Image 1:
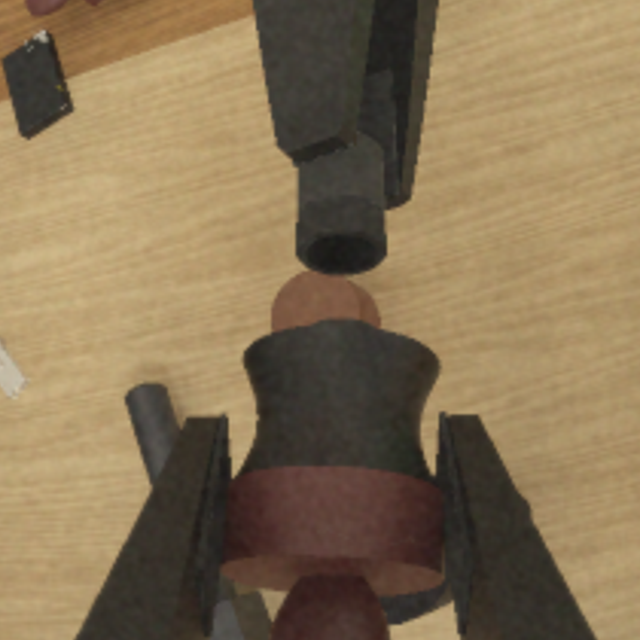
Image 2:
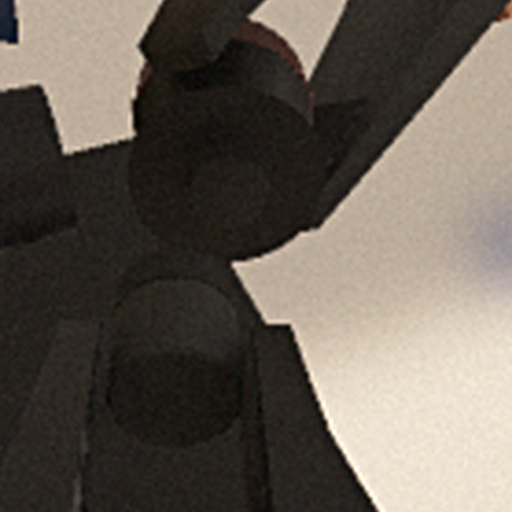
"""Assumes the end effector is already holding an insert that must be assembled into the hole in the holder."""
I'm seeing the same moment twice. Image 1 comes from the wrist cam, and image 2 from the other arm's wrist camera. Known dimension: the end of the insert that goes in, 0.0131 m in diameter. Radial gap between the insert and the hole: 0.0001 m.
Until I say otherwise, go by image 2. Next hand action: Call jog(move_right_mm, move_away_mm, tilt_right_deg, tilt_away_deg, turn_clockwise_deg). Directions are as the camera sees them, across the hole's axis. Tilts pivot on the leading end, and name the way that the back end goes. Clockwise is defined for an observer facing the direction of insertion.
jog(-8.2, 4.3, 0, -3, 0)
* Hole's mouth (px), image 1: [341, 254]
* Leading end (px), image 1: [342, 334]
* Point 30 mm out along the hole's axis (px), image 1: [342, 400]
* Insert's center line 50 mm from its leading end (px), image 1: [329, 629]
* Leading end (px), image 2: [228, 194]
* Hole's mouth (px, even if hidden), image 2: [176, 296]
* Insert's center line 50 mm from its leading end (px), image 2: [221, 81]
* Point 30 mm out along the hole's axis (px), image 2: [178, 193]
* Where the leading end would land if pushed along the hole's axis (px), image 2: [233, 270]
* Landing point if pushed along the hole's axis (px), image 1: [342, 227]
